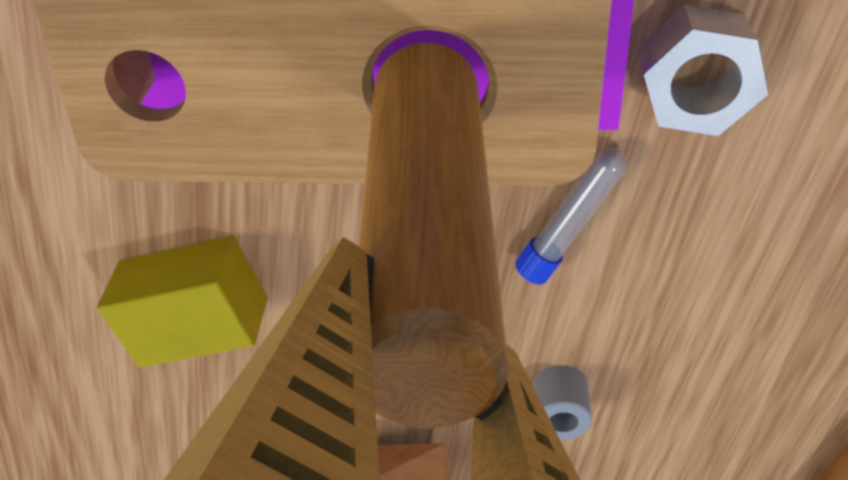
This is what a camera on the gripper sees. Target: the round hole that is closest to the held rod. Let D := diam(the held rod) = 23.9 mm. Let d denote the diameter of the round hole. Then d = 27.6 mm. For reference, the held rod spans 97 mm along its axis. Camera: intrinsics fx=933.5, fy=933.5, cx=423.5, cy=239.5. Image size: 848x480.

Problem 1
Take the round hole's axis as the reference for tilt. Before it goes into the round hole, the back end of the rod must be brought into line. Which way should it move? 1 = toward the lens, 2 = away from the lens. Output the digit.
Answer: 2

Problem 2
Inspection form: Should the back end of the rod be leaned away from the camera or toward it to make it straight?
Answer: The back end should be leaned 4° away from the camera.

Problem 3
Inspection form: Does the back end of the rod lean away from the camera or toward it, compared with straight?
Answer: The back end leans 4° toward the camera.

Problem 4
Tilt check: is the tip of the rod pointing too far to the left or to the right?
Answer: left

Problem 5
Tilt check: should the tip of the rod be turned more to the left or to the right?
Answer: right

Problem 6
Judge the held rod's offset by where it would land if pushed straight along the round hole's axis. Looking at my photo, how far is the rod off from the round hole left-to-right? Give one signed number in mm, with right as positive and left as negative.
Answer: -1 mm

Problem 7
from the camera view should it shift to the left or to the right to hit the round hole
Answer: to the right
